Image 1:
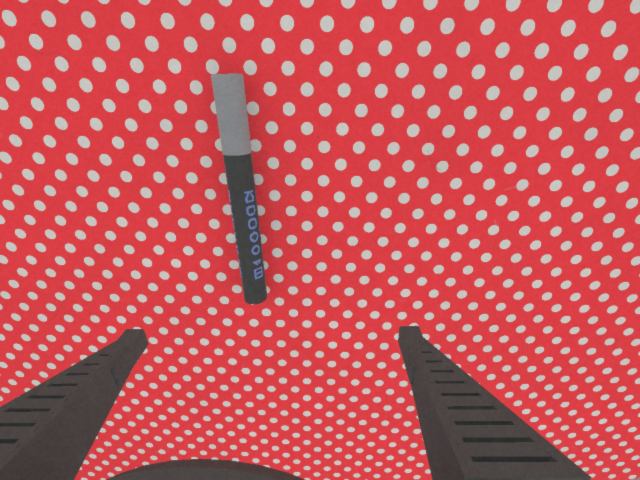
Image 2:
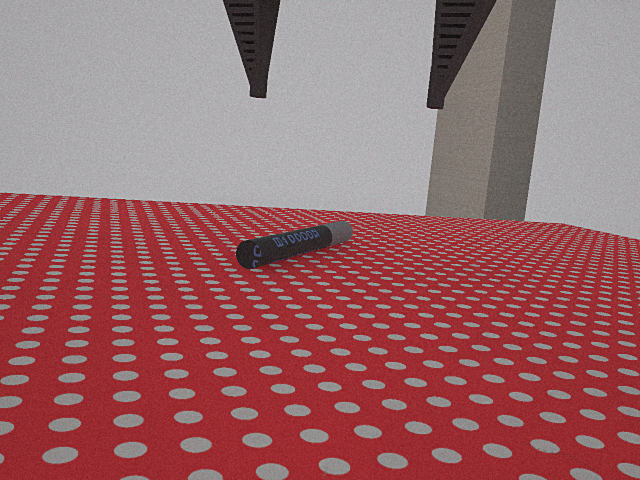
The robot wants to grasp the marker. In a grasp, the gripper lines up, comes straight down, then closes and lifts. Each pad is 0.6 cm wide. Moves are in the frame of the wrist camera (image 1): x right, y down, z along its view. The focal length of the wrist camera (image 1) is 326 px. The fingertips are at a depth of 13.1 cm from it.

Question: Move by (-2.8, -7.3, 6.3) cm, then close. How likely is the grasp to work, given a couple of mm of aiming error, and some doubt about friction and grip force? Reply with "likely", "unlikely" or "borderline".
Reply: likely

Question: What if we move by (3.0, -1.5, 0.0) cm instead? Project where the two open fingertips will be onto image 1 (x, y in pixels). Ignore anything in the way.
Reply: (221, 299) and (473, 295)

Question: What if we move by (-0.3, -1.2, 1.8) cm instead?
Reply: (160, 299) and (381, 296)

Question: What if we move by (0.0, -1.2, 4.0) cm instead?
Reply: (187, 291) and (379, 288)

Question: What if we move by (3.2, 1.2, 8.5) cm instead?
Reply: (263, 316) and (416, 314)
